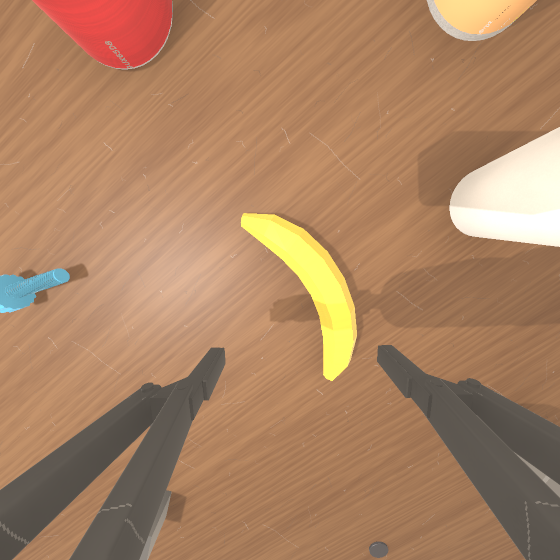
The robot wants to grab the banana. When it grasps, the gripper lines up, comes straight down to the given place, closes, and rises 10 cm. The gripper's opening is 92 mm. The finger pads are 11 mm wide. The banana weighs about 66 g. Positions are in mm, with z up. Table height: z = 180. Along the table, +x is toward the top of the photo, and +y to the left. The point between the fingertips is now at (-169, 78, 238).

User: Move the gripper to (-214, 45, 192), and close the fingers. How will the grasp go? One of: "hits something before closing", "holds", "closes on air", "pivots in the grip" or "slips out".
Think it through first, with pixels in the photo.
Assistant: Open fingertips: (280, 375) and (388, 374)
Their height above the table: 12 mm
Way in: clear.
The fingers overlap it by 4 mm from their tips.
They meet a corner or a slope.
That's too steep for friction to hold.
Answer: slips out
